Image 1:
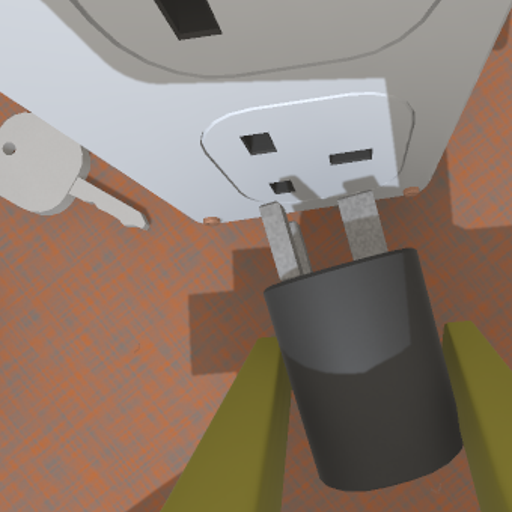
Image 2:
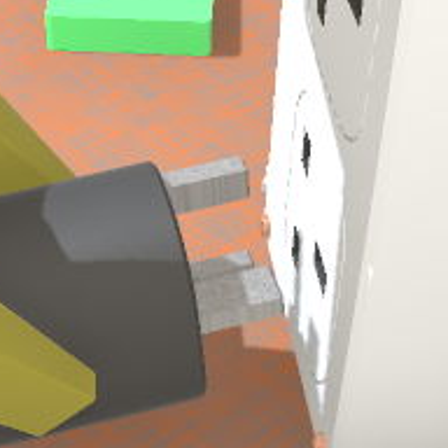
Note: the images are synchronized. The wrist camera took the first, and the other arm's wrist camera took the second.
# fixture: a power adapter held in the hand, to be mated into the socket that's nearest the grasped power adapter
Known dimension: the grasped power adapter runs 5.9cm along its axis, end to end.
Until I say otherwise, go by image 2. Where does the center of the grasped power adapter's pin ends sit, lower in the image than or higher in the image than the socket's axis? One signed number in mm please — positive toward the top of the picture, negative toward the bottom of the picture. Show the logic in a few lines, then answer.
Leading end at [265, 259], socket at [311, 238]
Gap along the axis ≈ 7.6 mm
Pushed straight in, it lands at [308, 256]
Its miss has a component of 18.3 px toward the bottom of the picture
Scale that way ≈ 5.87 px/mm
Offset = 18.3 / 5.87 = 3.1 mm
=> -3.1
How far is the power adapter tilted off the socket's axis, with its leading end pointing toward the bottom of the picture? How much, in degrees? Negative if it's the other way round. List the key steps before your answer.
Leading end at [265, 259]
30 mm back along its center line: [93, 300]
If it were straight, that would be at [89, 271]
The difference has a component of 29.1 px toward the bottom of the picture
At about 5.95 px/mm, that's 29.1 / 5.95 = 4.9 mm
Its rear end leans asin(4.9 / 30) = 9° that way, so its leading end points toward the top of the picture
=> -9
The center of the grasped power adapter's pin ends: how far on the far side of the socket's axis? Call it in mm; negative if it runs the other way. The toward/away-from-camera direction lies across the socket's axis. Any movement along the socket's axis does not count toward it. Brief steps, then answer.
Image 2: leading end at [265, 259], socket at [311, 238]
Image 1: leading end at [322, 204], socket at [316, 162]
Let g be the gap along the axis, d the offset away from image 2's camera, and s the offset downward in image 2
s ≈ 3.1 mm
In image 2 it looks 8.1 mm out along the axis: 0.98 g + 0.2 d = 8.1
In image 1 it looks -0.1 mm across the axis (right is positive): -0.7 d + 0.72 s = -0.1
Solving: g = 7.6 mm, d = 3.3 mm
=> 3.3
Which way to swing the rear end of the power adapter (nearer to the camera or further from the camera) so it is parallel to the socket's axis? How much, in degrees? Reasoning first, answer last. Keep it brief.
If it were straight, the power adapter would be seen about 80° from end-on
It's seen about 80° from end-on
Its rear end leans 80 - 80 = 0°
=> 0 deg
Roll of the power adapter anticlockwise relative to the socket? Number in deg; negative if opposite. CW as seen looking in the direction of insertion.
1
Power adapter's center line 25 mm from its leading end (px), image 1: [351, 310]
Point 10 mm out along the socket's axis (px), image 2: [253, 242]
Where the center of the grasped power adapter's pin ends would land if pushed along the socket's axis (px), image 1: [317, 171]
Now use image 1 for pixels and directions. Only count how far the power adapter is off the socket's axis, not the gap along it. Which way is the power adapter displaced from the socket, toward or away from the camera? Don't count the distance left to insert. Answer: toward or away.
away
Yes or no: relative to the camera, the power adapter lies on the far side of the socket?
Yes
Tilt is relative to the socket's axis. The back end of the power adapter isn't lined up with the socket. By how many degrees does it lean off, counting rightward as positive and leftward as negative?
+7°
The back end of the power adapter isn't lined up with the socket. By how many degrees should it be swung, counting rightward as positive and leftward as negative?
-7°
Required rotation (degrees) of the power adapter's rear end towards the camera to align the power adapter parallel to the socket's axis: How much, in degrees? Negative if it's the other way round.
6
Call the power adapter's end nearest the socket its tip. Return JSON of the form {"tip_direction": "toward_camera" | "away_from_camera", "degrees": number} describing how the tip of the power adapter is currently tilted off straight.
{"tip_direction": "toward_camera", "degrees": 6}
